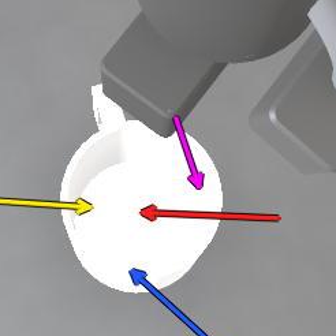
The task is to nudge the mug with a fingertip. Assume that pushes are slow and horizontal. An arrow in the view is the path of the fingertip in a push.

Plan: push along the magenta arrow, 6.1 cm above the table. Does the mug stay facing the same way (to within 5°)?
No
